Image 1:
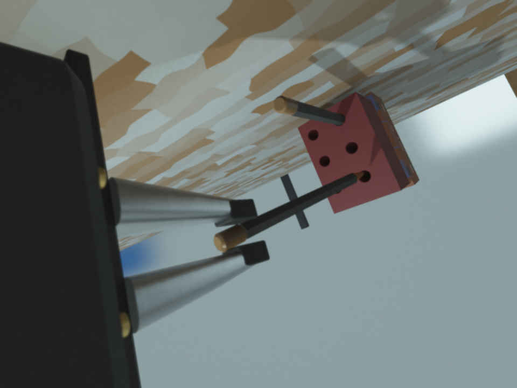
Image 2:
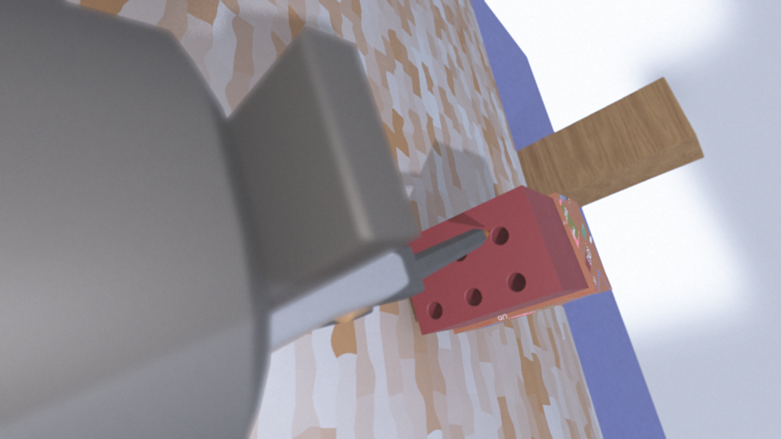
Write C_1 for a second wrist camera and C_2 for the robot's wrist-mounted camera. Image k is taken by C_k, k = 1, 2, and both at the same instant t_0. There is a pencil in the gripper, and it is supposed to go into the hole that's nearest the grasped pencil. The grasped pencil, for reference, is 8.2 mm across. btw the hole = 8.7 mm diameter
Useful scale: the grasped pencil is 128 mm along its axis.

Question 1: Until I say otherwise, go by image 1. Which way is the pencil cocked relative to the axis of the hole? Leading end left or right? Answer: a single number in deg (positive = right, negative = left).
11
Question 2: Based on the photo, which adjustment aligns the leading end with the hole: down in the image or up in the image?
down
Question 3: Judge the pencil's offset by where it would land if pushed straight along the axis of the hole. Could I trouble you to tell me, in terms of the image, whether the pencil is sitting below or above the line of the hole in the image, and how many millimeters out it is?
Above, 3 mm
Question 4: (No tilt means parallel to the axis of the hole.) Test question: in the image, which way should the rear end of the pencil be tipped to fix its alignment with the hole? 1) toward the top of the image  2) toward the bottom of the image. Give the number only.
1
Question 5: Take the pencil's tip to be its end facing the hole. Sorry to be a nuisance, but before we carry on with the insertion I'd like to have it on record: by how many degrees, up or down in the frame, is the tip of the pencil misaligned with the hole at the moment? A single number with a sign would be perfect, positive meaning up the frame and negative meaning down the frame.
+10°
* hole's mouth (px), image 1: [364, 176]
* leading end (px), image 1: [365, 172]
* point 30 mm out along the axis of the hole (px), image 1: [351, 180]
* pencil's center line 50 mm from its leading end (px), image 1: [325, 191]
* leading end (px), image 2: [489, 231]
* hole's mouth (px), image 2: [499, 235]
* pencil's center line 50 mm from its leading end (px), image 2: [453, 249]
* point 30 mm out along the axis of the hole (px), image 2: [471, 230]
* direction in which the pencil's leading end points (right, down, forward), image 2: [0.46, -0.11, 0.88]
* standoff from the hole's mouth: 0.005 m
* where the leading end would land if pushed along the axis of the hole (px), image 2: [493, 232]
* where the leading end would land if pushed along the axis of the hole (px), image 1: [366, 171]
